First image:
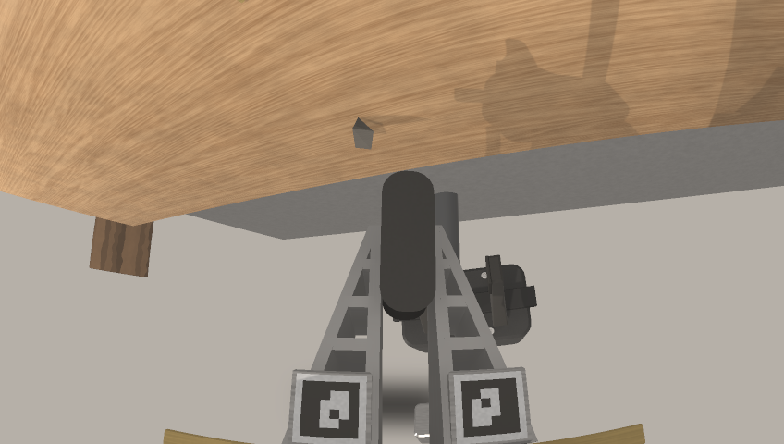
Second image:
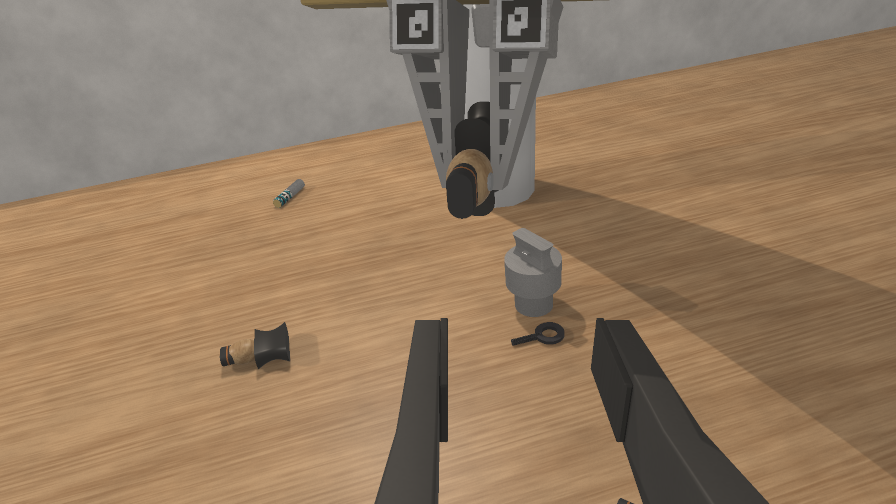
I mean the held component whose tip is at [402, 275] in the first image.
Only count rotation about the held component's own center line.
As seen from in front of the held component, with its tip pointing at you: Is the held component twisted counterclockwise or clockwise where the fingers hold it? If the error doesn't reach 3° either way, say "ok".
ok

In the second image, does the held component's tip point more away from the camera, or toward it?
toward
